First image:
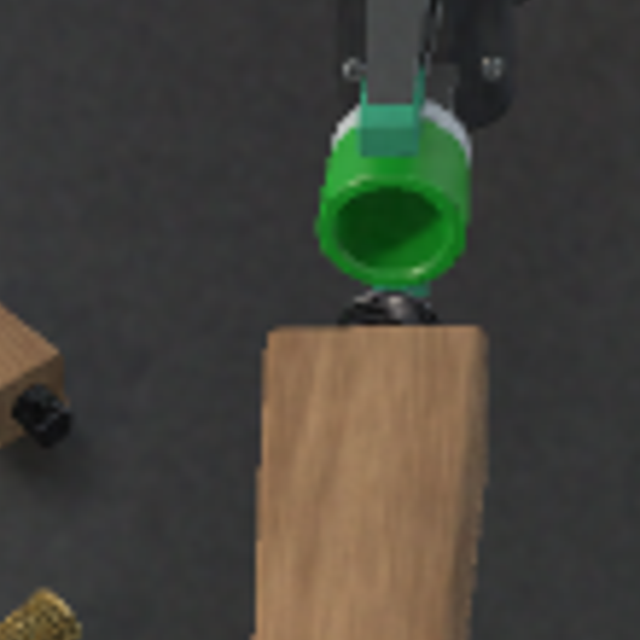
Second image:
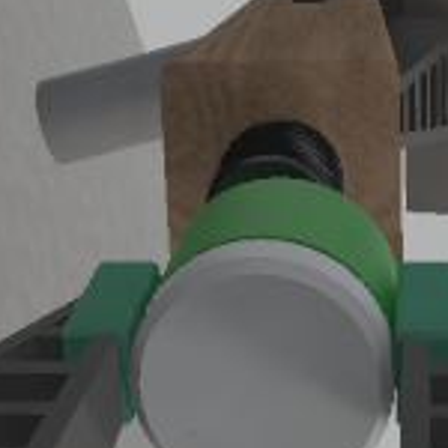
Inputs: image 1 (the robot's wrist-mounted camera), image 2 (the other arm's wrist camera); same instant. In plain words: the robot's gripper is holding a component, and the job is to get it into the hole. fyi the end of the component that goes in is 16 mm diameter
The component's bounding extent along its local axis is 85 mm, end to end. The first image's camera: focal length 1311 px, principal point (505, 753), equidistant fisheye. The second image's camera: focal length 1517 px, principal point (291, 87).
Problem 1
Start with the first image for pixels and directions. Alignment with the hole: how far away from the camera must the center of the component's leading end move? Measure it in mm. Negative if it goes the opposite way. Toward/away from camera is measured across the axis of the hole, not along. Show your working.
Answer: The first image: leading end at (388, 326), hole at (391, 233)
The second image: leading end at (269, 220), hole at (283, 286)
Let g be the gap along the axis, d the offset away from the first image's camera, and s the offset to the right in the first image
s ≈ 1.1 mm
In the first image it looks 14.2 mm out along the axis: 0.63 g + 0.78 d = 14.2
In the second image it looks -3.3 mm across the axis (right is positive): -0.92 d - 0.39 s = -3.3
Solving: g = 18.7 mm, d = 3.1 mm
Final answer: -3.1
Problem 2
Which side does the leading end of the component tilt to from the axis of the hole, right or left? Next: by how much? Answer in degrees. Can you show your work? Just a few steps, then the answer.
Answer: Leading end at (388, 326)
50 mm back along its center line: (367, 591)
If it were straight, that would be at (362, 591)
The difference has a component of 4.5 px right
At about 7.8 px/mm, that's 4.5 / 7.8 = 0.6 mm
Its tail end leans asin(0.6 / 50) = 1° that way, so its leading end points left
Final answer: 1° left
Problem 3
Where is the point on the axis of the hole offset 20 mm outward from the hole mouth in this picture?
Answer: (382, 315)
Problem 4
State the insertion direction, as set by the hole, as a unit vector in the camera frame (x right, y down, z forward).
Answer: [0.01, -0.88, 0.48]
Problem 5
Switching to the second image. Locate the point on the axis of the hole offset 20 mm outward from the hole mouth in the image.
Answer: (298, 221)
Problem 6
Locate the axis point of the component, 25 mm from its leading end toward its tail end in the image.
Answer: (288, 155)
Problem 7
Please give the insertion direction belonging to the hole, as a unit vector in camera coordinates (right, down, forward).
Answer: [-0.08, 0.25, -0.97]
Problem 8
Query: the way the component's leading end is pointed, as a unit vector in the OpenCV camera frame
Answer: [-0.08, 0.26, -0.96]
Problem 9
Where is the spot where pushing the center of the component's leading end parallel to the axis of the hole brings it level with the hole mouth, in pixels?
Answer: (252, 280)
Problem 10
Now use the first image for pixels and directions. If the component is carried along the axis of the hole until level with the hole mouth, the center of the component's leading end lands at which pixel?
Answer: (396, 248)
